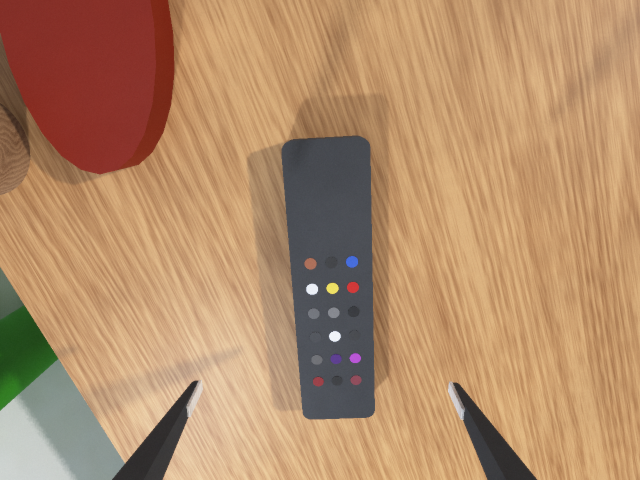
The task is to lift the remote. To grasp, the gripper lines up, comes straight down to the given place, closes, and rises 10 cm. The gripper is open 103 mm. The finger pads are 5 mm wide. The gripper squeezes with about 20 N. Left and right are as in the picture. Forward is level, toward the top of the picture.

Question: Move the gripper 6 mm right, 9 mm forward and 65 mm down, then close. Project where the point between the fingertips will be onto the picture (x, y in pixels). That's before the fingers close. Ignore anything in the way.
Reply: [336, 299]

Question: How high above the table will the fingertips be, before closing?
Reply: 27 mm

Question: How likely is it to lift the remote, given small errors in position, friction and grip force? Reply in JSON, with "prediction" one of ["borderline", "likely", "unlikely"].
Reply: {"prediction": "unlikely"}
